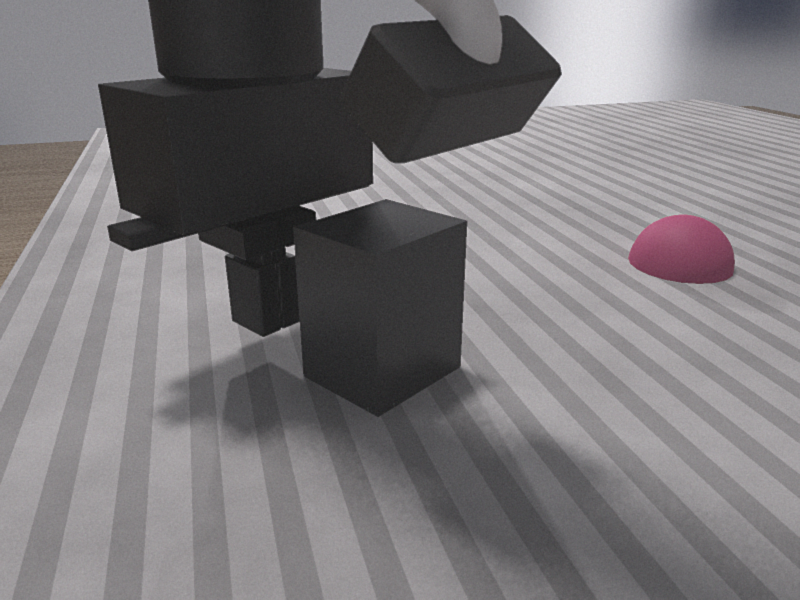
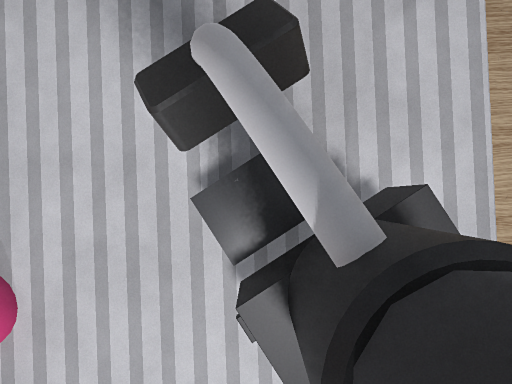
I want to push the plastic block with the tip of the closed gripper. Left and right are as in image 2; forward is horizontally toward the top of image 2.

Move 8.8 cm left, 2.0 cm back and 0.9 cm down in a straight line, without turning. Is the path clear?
No.
